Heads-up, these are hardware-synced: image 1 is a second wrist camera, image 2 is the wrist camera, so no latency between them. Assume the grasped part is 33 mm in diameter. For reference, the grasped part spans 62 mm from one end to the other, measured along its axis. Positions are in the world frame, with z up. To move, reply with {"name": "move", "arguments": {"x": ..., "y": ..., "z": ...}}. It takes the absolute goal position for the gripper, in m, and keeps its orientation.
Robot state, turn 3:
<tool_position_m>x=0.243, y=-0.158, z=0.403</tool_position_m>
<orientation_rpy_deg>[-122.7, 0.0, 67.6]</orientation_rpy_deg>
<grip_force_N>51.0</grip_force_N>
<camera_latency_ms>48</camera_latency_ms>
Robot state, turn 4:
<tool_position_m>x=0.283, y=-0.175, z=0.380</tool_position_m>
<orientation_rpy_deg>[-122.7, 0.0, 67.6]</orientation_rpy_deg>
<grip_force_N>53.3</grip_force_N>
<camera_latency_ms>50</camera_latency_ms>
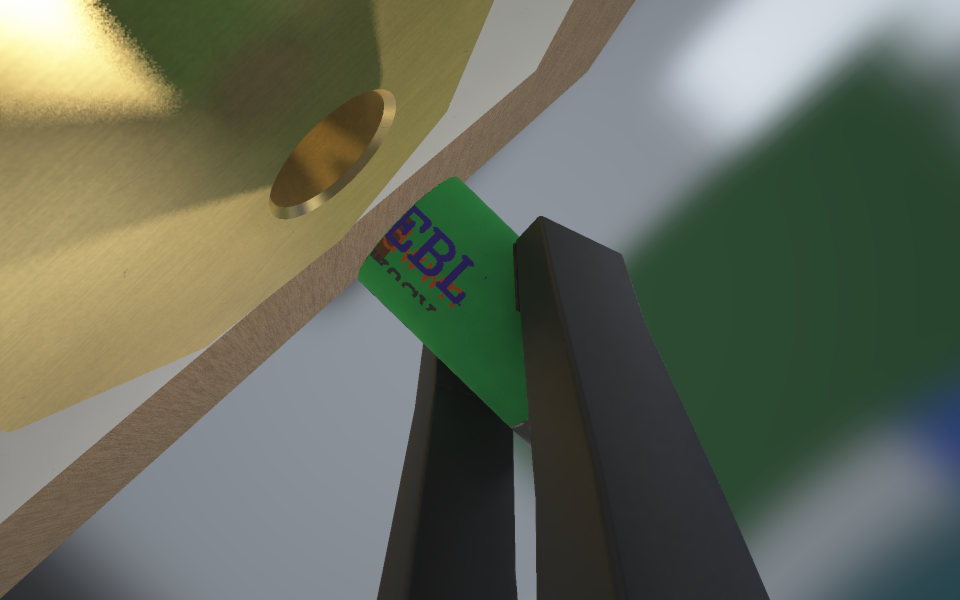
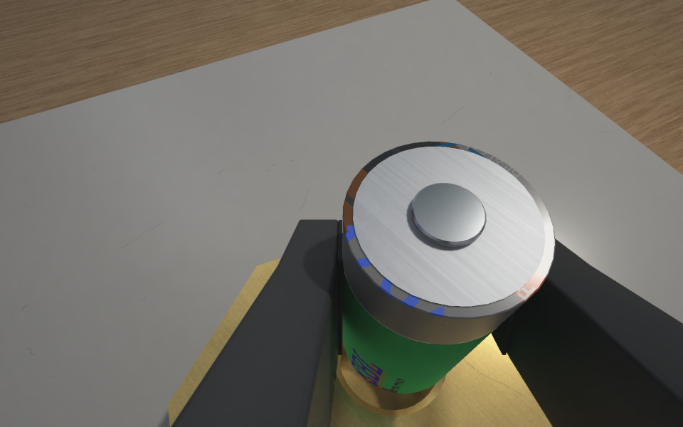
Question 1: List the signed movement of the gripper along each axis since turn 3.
x=0.040, y=-0.017, z=-0.023

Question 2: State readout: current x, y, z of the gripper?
x=0.283, y=-0.175, z=0.380
